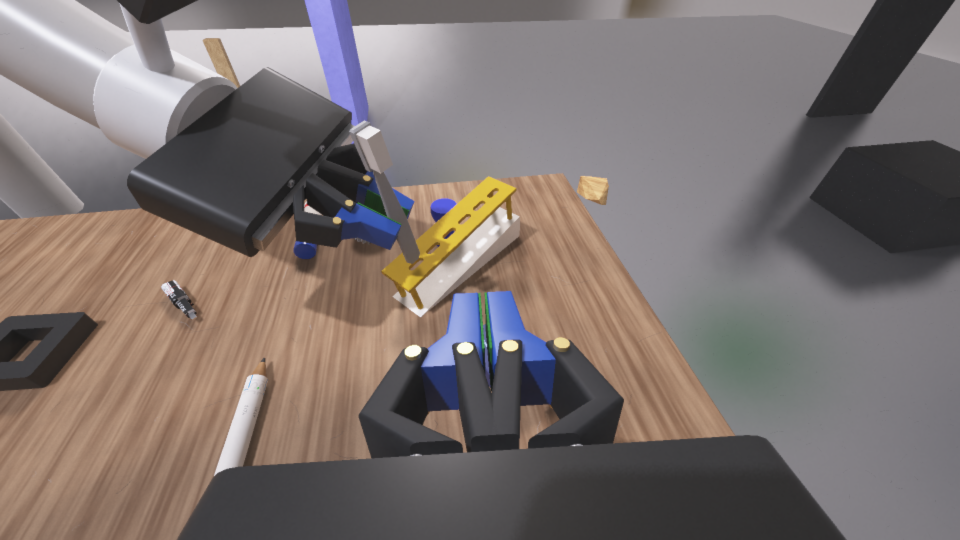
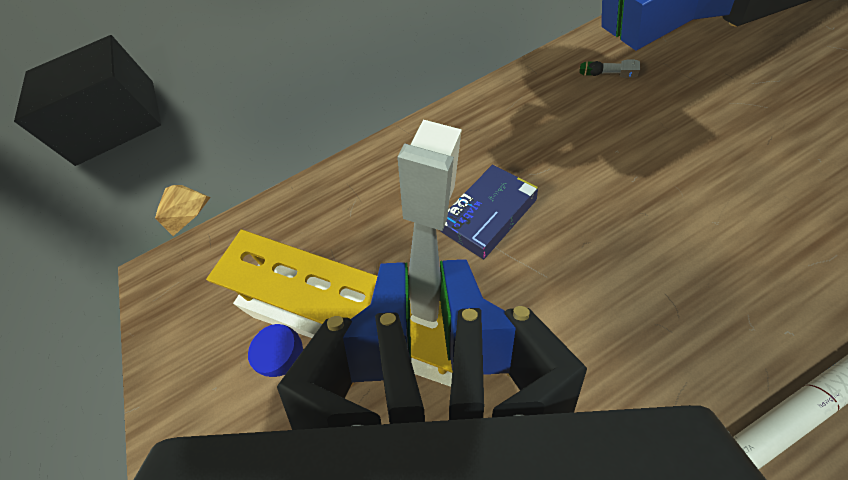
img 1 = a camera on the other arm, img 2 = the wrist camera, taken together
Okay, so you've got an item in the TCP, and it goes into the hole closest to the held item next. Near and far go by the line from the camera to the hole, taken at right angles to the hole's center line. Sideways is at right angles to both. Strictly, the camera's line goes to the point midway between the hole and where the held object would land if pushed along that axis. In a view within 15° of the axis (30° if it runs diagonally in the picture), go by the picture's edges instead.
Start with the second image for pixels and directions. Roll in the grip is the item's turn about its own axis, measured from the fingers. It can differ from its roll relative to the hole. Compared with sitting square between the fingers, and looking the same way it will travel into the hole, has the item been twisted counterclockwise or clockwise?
clockwise
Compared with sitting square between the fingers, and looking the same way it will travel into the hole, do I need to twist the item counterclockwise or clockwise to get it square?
counterclockwise
